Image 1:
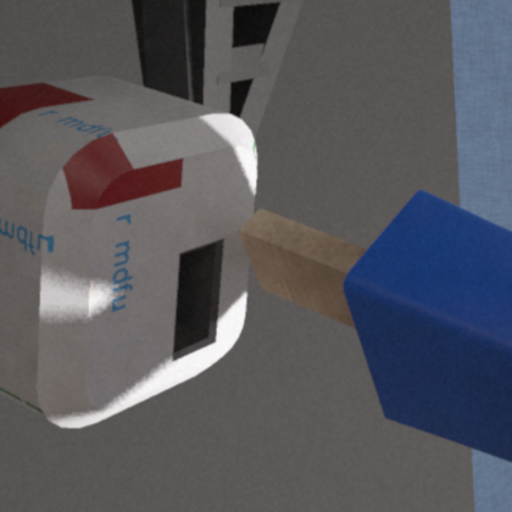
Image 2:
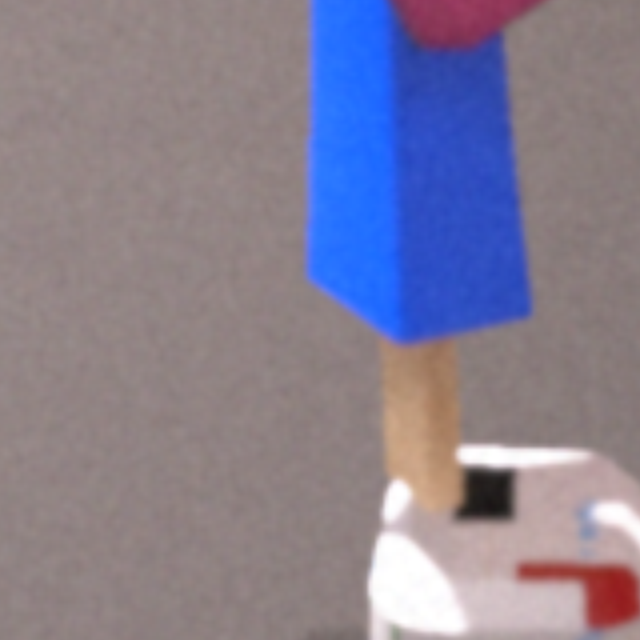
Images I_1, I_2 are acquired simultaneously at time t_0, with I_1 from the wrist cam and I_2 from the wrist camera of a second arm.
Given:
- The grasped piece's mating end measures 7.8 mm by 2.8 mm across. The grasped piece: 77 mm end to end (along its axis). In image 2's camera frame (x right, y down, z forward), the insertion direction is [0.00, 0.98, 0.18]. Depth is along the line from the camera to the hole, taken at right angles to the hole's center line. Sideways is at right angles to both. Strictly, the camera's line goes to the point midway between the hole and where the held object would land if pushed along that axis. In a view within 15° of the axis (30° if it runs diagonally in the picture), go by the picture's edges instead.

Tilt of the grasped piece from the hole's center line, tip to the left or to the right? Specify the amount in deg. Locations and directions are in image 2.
Right, 2°
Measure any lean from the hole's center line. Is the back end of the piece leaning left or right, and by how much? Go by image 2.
Left, 2°
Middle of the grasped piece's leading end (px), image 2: (423, 489)
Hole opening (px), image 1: (198, 299)
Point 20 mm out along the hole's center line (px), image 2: (486, 248)
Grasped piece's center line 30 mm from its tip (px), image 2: (407, 105)
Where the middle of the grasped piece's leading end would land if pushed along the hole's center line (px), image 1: (242, 242)
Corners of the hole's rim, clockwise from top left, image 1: (183, 256), (219, 244), (212, 339), (176, 355)
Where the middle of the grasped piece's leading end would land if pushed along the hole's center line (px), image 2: (424, 514)
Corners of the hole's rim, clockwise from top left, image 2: (464, 463), (511, 463), (509, 518), (458, 518)
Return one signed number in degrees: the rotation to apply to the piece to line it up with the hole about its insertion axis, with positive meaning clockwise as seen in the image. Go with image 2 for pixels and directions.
30
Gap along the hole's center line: 2 mm
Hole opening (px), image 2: (486, 490)
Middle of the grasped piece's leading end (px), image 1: (259, 248)
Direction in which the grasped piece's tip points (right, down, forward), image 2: [0.03, 0.99, 0.14]
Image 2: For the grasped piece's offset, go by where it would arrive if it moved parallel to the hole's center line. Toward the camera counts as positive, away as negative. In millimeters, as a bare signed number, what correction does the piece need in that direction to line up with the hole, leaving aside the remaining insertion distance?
-4
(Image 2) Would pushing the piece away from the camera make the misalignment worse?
No
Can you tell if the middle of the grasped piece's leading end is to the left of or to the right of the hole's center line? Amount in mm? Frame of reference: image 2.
Left, 5 mm
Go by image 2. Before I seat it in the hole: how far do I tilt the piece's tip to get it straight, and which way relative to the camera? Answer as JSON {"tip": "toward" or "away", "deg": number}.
{"tip": "away", "deg": 2}
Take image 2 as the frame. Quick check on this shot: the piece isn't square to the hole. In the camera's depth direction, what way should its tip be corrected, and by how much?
Away from the camera, 2°
